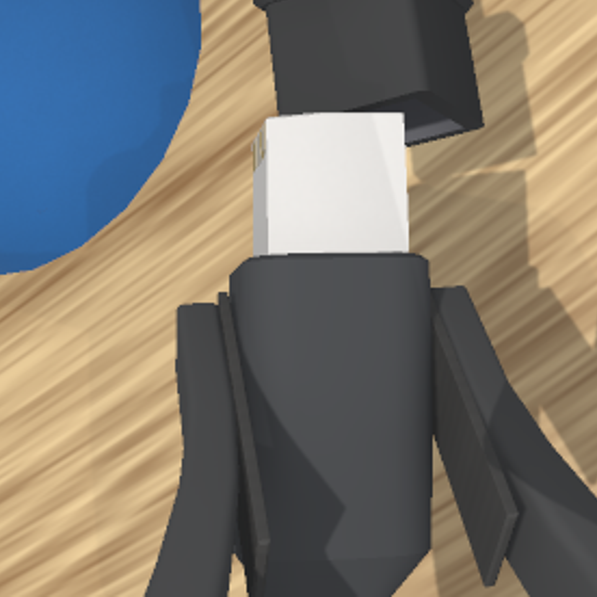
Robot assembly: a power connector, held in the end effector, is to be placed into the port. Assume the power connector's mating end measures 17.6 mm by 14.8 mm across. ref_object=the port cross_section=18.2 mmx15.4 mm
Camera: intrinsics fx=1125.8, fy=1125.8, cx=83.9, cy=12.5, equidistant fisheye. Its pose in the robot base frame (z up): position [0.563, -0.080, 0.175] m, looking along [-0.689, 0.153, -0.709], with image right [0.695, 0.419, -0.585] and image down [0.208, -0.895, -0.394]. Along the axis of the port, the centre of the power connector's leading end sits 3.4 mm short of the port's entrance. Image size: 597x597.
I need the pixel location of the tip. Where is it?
[322, 130]
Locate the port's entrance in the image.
[386, 128]
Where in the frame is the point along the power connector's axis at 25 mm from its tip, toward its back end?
[326, 348]
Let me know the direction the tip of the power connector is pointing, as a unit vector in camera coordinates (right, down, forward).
[0.02, -0.94, 0.33]
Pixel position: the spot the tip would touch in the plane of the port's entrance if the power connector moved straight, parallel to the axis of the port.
[318, 102]
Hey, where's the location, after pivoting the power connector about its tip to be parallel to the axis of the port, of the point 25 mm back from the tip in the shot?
[346, 346]
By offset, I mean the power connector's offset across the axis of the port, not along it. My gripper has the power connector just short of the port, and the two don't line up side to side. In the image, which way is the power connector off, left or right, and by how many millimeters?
Left, 7.7 mm
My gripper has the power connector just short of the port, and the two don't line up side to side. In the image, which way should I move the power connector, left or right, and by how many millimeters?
Right, 7.7 mm
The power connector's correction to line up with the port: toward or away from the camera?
Away
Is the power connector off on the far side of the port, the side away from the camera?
No
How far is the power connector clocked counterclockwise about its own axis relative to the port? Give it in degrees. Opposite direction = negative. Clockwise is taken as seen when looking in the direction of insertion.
-36
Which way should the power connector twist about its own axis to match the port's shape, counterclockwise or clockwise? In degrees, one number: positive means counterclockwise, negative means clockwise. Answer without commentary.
36
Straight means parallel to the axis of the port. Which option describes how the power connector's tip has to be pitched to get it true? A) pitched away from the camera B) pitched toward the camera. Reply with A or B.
A
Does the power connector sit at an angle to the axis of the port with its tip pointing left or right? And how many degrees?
5° right
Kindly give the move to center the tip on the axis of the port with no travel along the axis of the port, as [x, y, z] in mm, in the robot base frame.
[0.6, 2.7, -17.0]
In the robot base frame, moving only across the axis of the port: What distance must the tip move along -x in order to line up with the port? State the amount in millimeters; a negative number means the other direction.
-0.6
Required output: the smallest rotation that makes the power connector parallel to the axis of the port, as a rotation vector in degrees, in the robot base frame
[0, -1, 6]
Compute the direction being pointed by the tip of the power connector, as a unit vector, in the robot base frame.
[-0.41, 0.91, 0.12]
